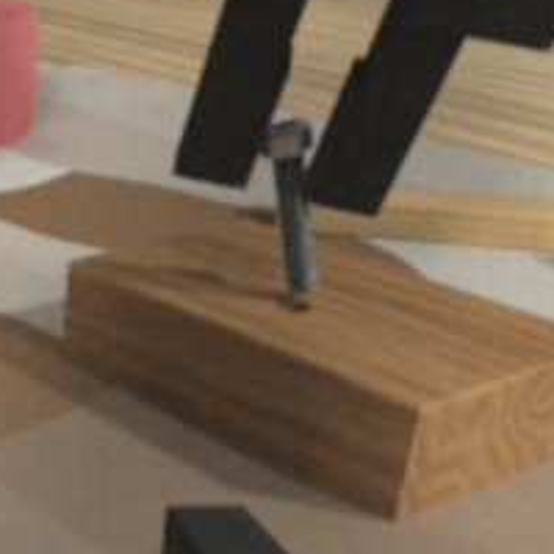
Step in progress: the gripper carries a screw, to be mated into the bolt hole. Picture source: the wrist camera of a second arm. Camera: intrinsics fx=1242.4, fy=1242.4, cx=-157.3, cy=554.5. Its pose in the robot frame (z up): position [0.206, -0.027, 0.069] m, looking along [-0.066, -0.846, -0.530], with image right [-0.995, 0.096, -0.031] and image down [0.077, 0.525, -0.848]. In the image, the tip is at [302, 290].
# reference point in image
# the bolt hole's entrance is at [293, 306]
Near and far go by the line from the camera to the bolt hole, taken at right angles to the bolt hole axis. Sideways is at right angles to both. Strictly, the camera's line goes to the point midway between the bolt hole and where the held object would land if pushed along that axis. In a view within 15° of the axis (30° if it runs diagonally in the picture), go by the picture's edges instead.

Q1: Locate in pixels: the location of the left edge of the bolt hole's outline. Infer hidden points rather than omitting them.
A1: [275, 304]

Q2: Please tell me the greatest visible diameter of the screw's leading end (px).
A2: 31 px

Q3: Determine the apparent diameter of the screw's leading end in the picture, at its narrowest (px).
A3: 11 px

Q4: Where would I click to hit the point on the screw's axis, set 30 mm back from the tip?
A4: [285, 139]

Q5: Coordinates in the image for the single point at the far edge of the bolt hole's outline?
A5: [294, 300]

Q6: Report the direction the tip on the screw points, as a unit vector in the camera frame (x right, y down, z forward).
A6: [0.28, 0.84, 0.47]

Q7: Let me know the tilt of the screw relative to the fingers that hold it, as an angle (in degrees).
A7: 32 deg

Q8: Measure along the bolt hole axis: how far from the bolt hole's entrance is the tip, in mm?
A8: 2.4 mm

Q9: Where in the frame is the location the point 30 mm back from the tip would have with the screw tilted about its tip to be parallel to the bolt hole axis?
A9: [329, 134]

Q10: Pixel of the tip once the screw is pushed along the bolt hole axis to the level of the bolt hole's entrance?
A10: [300, 301]

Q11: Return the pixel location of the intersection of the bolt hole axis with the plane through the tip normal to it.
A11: [295, 295]

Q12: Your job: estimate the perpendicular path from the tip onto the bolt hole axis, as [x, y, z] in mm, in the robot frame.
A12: [2.5, 2.4, 0.0]

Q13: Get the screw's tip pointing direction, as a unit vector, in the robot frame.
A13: [-0.25, 0.07, -0.97]

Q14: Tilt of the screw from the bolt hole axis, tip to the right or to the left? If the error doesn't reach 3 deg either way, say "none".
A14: Right

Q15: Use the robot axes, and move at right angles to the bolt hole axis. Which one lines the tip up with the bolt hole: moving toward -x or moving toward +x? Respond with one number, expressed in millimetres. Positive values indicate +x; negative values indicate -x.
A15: +2.5
